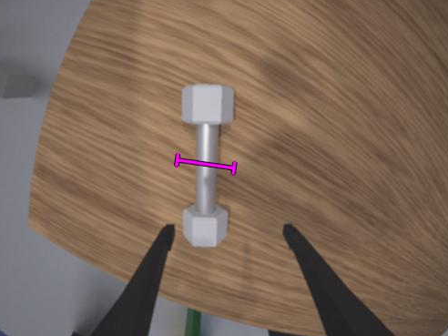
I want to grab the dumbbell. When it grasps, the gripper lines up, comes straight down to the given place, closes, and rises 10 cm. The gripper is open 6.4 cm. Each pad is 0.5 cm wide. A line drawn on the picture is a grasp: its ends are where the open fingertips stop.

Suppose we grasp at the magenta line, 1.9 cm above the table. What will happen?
It's held firmly, and lifts cleanly.
